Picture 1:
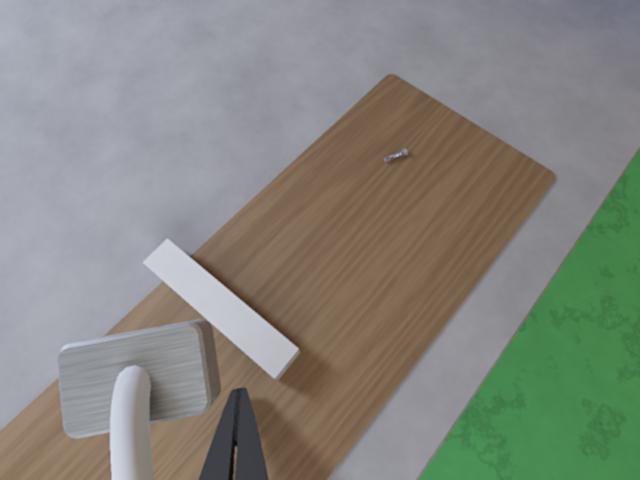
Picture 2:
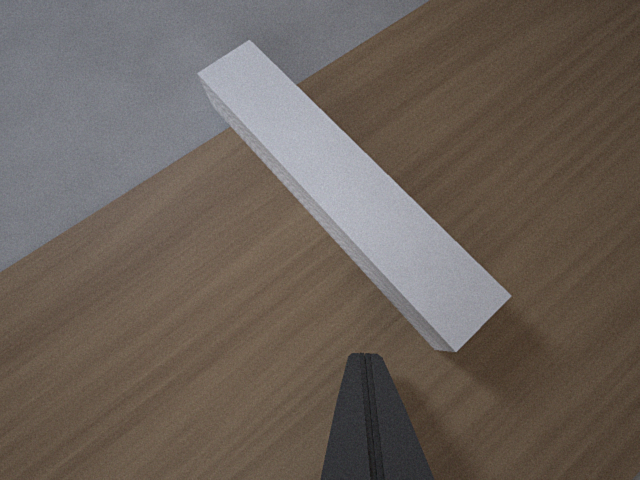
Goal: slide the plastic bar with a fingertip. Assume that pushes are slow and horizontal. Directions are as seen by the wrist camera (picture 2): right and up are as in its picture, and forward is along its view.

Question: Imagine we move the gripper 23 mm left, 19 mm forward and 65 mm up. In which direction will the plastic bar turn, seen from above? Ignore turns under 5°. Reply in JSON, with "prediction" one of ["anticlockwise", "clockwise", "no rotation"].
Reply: {"prediction": "no rotation"}
